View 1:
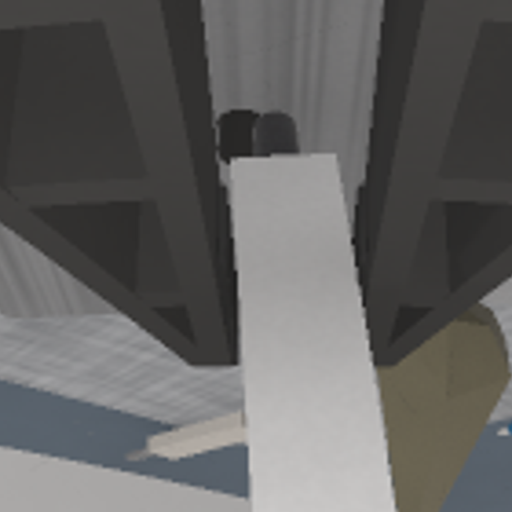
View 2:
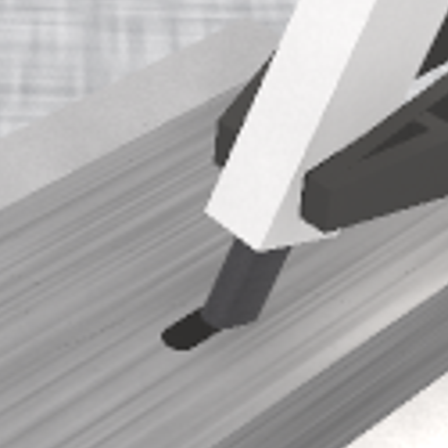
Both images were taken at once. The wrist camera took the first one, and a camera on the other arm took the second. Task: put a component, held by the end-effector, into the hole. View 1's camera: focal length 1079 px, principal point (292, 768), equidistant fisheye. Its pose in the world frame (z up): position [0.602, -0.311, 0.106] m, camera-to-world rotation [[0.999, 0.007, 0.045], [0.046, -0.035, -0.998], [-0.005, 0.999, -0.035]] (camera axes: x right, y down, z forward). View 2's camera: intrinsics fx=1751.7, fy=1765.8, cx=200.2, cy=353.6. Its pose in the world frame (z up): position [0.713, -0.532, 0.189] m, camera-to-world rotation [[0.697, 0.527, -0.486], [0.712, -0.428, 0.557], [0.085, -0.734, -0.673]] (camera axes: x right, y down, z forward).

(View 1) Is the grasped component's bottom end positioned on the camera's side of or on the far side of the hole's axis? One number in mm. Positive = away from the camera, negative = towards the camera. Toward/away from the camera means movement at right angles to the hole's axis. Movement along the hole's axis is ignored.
-2.1
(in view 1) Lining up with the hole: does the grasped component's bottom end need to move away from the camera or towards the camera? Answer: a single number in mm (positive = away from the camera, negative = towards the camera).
2.1
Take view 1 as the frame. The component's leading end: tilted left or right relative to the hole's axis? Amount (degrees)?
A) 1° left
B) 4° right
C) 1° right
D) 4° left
D
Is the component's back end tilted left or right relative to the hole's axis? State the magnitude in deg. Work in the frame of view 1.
4° right
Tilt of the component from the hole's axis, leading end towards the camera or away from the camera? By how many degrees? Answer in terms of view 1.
21° away
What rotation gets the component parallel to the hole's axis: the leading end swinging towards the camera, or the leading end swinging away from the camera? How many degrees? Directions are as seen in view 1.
21° towards
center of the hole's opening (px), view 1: (241, 139)
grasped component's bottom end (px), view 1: (275, 150)
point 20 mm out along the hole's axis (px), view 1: (237, 305)
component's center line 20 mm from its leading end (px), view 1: (288, 274)
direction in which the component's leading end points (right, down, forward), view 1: [-0.07, -0.92, 0.39]
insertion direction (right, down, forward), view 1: [0.01, -1.00, 0.03]
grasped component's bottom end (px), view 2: (228, 317)
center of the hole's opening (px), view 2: (196, 327)
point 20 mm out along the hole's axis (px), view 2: (210, 203)
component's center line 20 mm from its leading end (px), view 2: (292, 182)
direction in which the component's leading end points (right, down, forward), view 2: [-0.38, 0.81, 0.45]
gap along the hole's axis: 2.9 mm
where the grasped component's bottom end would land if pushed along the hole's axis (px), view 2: (226, 334)
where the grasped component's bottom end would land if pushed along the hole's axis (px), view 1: (275, 127)
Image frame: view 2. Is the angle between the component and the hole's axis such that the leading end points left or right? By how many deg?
16° left
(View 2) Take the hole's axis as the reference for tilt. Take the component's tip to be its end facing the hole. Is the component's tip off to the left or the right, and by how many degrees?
The left, 16°
